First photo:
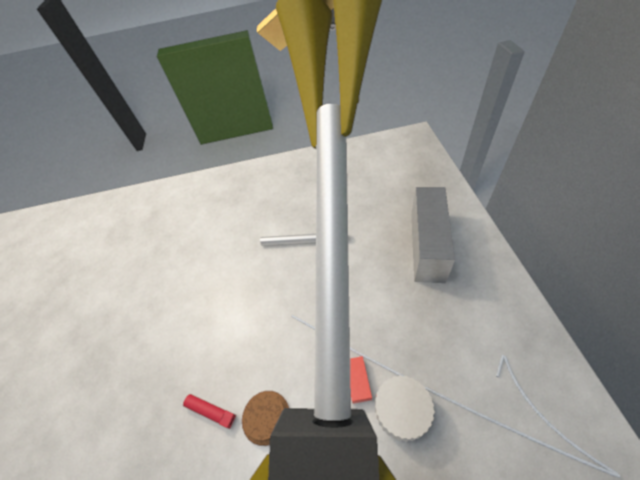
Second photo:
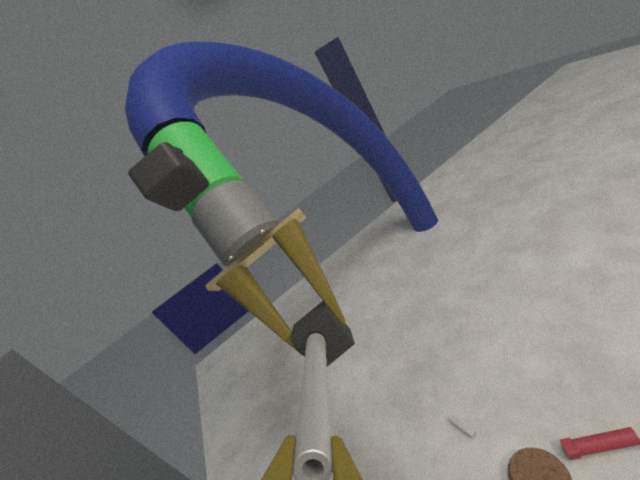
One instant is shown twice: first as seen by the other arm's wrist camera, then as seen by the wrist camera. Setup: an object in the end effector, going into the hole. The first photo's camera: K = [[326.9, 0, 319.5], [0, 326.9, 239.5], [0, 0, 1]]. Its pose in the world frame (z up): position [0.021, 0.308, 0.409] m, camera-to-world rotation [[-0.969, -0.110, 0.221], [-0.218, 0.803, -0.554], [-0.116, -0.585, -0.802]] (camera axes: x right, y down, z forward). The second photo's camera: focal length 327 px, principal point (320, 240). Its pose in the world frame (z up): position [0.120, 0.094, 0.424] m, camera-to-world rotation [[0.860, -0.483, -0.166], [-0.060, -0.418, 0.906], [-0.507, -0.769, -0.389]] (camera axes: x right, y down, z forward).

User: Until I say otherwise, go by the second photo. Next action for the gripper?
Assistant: It's lined up and straight, so push it straight in.
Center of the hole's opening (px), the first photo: (332, 421)
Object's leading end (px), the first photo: (332, 414)
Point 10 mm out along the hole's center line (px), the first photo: (332, 393)
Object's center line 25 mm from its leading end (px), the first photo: (332, 347)
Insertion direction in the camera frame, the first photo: [-0.01, 0.97, -0.25]
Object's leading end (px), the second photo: (315, 342)
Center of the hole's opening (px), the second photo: (315, 341)
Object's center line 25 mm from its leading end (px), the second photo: (315, 354)
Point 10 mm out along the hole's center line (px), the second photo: (315, 345)
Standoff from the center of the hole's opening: 2 mm
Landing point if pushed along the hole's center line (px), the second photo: (316, 341)
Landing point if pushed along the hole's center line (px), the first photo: (332, 421)
